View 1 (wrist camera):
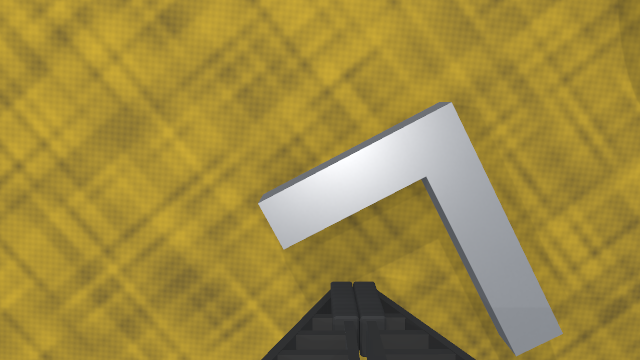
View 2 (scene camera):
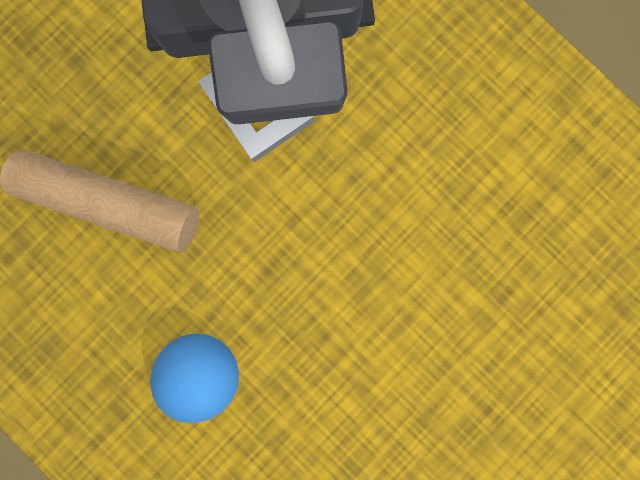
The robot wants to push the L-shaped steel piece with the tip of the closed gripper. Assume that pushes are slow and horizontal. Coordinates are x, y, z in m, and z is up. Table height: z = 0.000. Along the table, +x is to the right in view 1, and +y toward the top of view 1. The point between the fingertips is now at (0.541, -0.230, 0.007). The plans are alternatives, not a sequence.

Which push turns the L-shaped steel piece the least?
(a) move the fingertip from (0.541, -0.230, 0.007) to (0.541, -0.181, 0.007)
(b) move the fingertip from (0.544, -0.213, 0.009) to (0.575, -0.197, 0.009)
(b)

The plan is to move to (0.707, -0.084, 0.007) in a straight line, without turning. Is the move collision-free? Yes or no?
No

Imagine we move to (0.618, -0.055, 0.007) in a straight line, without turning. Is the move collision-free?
No.

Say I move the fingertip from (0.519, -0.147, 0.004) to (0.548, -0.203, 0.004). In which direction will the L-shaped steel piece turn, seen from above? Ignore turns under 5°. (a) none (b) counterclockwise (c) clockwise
b

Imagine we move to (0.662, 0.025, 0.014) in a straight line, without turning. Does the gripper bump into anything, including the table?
Yes.

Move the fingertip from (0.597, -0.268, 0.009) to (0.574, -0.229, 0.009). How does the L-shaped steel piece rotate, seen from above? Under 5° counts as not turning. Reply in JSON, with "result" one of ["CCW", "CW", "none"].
{"result": "none"}
